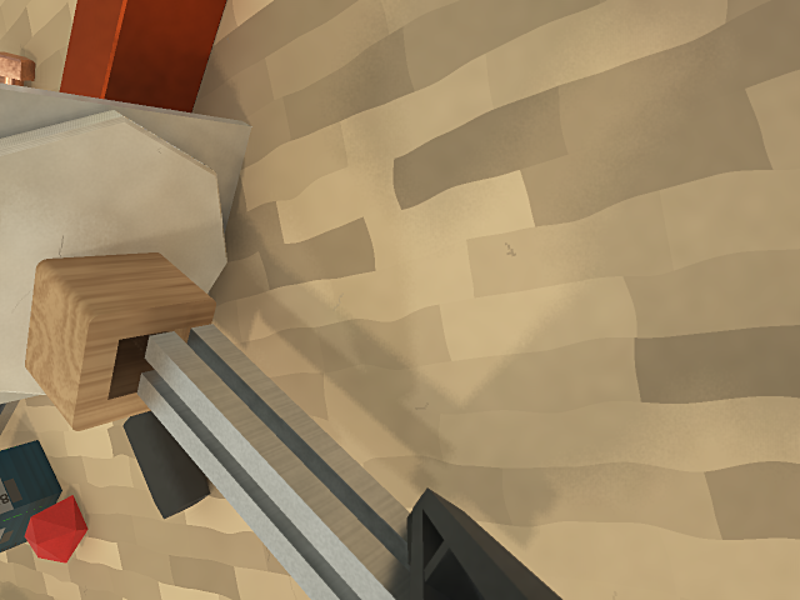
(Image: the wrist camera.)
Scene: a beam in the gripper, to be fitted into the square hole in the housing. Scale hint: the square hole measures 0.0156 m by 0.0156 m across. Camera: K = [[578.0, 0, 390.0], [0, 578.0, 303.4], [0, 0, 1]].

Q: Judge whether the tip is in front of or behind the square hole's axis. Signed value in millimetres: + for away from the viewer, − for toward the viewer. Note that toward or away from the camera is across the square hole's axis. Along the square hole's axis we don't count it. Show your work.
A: Tip at (175, 358), square hole at (147, 362)
Gap along the axis ≈ 4.7 mm
Pushed straight in, it lands at (163, 346)
Its miss has a component of 2.4 px toward the viewer
Scale that way ≈ 3.08 px/mm
Offset = 2.4 / 3.08 = 0.8 mm
Final answer: -0.8
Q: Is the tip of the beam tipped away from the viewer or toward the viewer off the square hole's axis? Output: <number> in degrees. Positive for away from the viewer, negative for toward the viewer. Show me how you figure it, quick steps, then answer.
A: If it were straight, the beam would be seen about 50° from end-on
It's seen about 51° from end-on
Its tail end leans 51 - 50 = 1° away from the viewer, so its tip points toward the viewer
Final answer: -1
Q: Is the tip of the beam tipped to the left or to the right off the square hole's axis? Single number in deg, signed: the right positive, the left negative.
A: 1
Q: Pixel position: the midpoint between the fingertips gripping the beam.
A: (394, 574)
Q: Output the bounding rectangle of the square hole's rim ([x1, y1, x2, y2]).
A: [107, 327, 186, 400]
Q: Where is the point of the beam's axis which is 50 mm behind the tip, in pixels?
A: (328, 519)
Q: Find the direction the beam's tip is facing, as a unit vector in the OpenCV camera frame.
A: [-0.71, -0.53, 0.47]
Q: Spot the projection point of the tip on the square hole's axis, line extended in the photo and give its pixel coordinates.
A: (159, 375)
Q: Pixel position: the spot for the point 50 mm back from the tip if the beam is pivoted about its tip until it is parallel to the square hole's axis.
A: (332, 514)
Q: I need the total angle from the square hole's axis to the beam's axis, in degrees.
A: 1°
